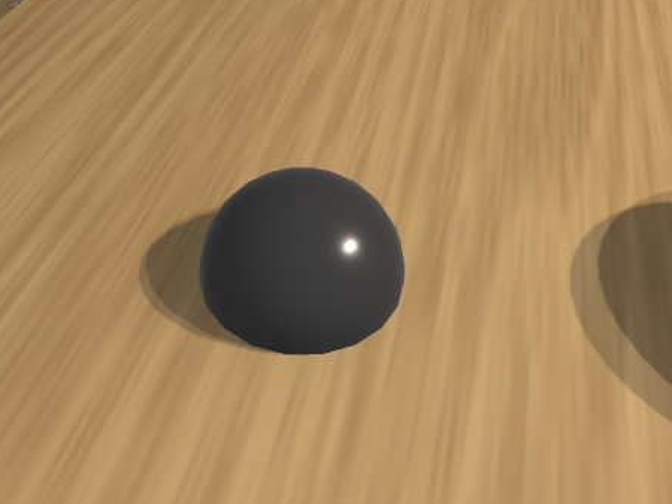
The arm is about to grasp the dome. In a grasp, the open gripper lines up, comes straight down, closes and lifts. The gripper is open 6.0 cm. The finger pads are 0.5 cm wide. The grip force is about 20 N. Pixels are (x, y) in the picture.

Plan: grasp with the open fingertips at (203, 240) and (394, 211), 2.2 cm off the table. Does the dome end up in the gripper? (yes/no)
no
